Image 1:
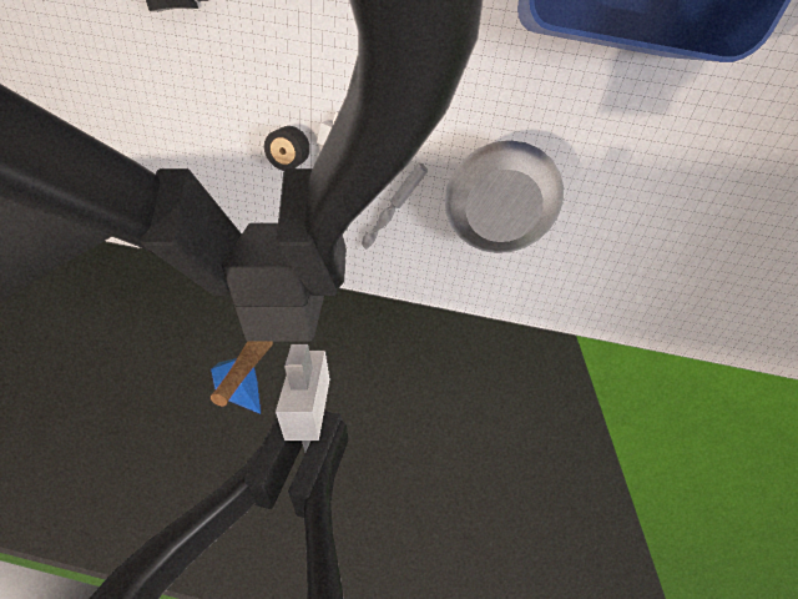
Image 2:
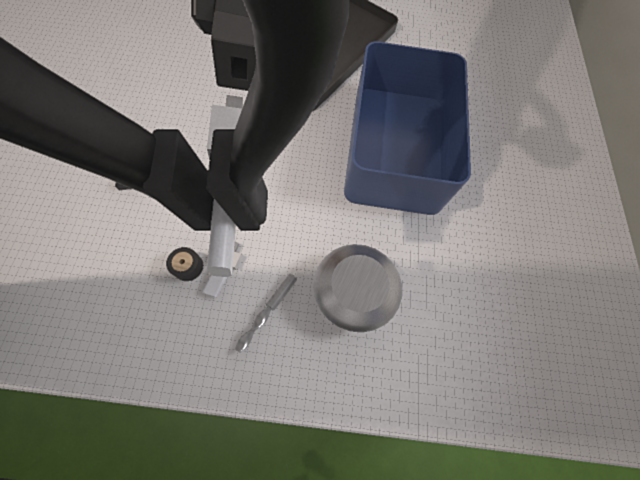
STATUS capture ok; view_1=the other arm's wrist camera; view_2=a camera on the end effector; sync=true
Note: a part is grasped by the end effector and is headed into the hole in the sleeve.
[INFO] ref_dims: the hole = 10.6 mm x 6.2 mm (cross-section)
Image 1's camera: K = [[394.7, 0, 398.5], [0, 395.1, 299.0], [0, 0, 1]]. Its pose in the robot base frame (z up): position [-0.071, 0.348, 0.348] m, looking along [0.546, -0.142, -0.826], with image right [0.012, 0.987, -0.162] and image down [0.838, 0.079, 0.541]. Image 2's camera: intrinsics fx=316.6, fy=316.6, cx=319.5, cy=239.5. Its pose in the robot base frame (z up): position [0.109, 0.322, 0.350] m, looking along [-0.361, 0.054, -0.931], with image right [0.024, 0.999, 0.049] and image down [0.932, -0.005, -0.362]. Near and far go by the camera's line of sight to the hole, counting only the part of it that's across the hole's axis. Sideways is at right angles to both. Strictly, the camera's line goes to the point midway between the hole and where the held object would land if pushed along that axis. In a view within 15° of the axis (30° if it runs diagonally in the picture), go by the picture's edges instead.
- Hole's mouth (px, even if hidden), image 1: (288, 315)
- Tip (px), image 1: (296, 354)
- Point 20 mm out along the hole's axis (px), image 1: (298, 360)
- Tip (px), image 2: (235, 104)
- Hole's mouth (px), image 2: (239, 68)
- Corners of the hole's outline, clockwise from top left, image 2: (230, 56), (247, 59), (247, 80), (231, 77)
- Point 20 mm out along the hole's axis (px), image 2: (235, 111)
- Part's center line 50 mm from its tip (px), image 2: (223, 229)
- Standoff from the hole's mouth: 17.1 mm
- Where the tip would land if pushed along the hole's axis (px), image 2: (238, 68)
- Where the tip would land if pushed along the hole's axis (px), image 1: (287, 315)
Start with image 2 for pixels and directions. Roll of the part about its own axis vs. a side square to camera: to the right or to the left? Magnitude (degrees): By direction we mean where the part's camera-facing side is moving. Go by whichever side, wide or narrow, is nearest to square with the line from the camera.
Left, 5.6 degrees
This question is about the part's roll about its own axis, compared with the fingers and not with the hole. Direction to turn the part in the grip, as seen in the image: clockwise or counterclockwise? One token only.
counterclockwise
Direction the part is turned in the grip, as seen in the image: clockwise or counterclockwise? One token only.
clockwise
